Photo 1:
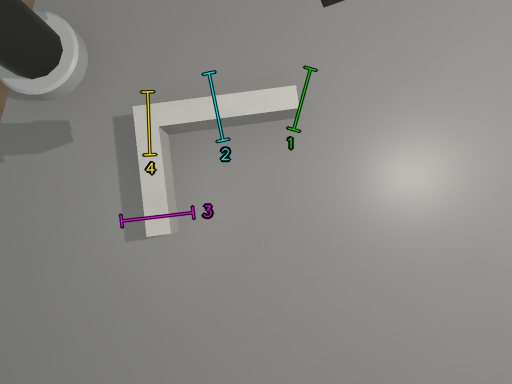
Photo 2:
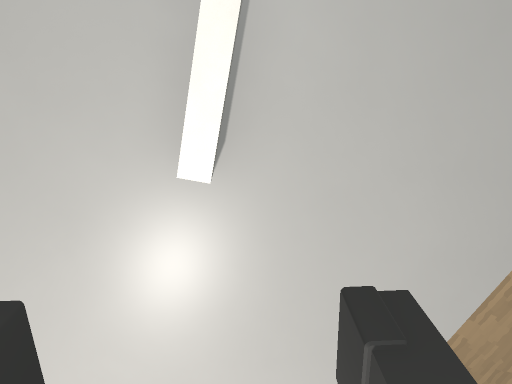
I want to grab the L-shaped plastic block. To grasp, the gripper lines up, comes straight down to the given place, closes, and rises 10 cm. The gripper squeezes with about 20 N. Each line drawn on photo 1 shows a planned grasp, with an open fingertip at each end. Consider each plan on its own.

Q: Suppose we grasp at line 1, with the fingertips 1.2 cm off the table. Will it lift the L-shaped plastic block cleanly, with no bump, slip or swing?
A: No.

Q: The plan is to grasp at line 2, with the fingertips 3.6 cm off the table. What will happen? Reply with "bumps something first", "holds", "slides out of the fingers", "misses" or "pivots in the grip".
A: misses
